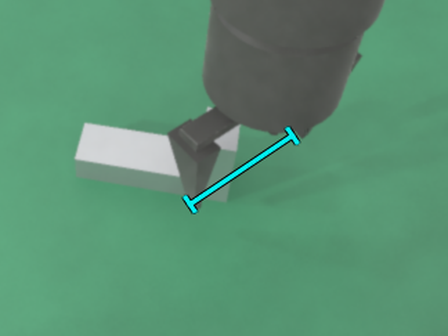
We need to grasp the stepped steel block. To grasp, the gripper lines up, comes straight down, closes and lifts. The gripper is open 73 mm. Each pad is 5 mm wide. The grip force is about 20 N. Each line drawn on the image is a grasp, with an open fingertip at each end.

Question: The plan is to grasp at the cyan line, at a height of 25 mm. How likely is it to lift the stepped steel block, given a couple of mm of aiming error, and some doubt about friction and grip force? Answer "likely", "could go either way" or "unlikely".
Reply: unlikely
